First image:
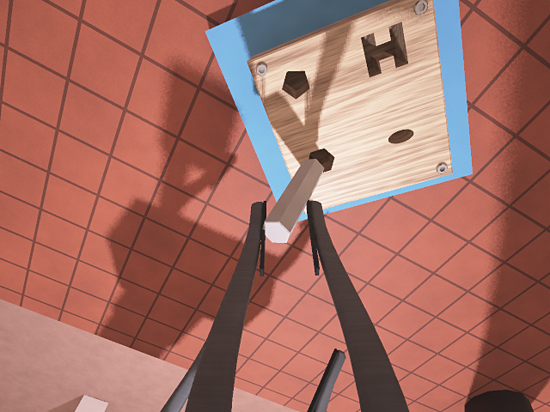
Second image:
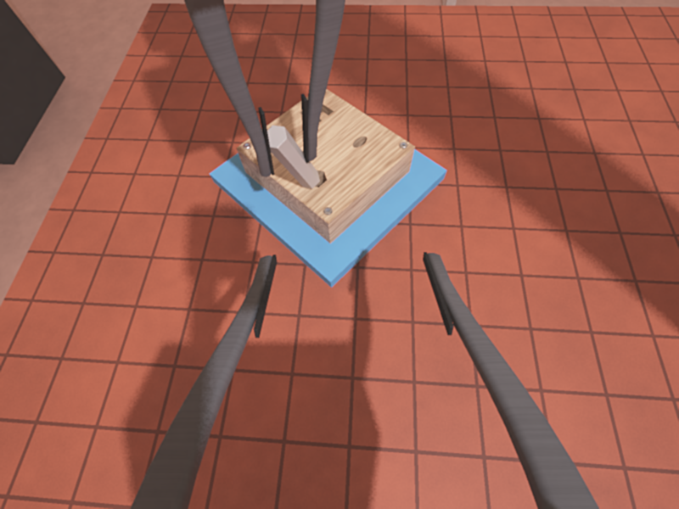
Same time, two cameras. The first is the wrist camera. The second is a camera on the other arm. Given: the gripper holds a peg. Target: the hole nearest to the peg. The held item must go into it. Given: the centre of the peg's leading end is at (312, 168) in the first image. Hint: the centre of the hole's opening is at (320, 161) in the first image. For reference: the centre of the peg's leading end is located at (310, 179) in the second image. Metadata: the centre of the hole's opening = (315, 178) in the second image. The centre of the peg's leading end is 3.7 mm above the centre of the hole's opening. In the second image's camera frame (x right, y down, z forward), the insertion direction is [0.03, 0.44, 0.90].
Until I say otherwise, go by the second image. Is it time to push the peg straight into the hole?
No. Swing the peg's back end 15° right and 13° to the far side, pivoting on its tip. Turn it 5° counterclockwise, as seen from its back end. Shift the peg 0.3 cm right and 0.4 cm to the far side. Then guide it straight in.

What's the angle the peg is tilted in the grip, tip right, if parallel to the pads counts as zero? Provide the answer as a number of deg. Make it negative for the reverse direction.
22
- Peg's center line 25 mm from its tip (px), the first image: (297, 195)
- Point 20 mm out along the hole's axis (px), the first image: (323, 178)
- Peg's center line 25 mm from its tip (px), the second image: (295, 161)
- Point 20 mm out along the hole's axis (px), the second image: (312, 155)
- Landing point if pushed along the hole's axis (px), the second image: (311, 183)
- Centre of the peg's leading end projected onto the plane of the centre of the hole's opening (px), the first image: (312, 165)

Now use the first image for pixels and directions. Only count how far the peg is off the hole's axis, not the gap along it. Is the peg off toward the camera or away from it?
away

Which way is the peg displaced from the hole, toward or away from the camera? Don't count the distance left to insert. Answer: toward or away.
away

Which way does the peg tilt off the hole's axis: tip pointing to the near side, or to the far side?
Near side
